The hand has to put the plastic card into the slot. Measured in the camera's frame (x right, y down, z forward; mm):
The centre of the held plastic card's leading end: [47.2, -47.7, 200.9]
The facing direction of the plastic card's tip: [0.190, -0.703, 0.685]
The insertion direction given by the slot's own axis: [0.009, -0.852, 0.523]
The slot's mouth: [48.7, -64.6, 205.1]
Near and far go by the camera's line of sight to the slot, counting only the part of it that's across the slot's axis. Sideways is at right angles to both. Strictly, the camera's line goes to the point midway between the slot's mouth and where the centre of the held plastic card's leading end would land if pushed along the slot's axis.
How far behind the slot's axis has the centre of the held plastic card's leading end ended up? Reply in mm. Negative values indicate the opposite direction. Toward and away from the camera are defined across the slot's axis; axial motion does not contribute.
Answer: +5
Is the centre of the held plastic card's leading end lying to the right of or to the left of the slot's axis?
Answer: left
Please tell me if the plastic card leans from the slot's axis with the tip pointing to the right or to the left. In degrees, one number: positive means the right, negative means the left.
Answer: +6
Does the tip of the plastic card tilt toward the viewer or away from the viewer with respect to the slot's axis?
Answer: away
